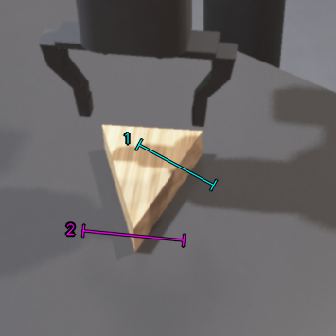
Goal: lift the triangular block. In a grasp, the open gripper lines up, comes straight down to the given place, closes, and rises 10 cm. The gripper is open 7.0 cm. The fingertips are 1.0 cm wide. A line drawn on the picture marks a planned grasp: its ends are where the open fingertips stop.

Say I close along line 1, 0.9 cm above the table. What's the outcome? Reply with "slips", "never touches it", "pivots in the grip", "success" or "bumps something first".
bumps something first
